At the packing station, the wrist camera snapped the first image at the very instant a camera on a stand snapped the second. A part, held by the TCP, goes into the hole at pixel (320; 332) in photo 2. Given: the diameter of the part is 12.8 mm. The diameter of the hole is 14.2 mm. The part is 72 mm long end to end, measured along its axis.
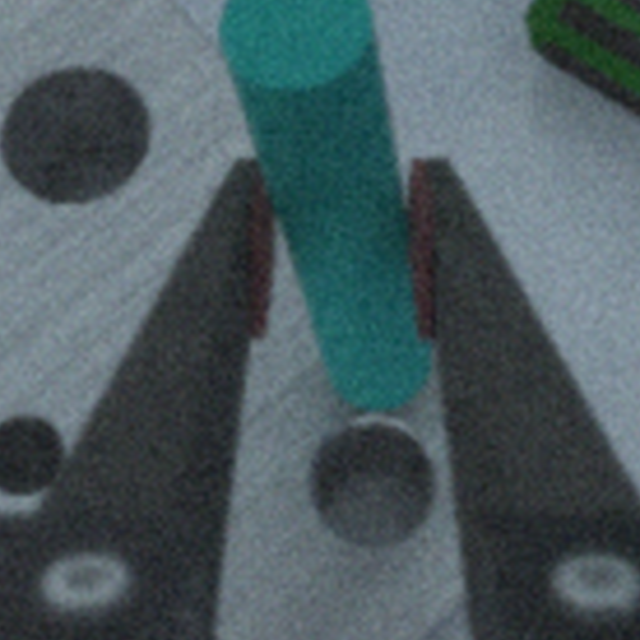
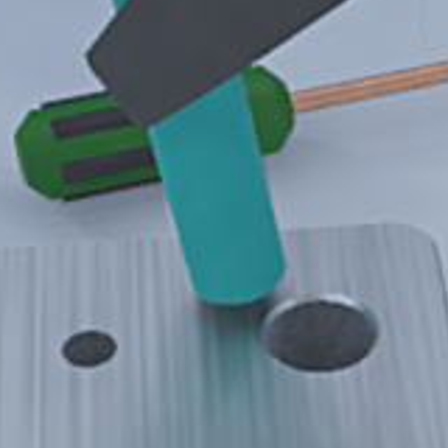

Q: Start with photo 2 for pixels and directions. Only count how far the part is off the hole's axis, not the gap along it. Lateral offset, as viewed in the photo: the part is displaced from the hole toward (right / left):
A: Left

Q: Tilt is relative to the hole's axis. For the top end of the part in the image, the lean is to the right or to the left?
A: left

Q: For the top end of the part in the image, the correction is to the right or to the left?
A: right

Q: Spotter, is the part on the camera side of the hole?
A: No
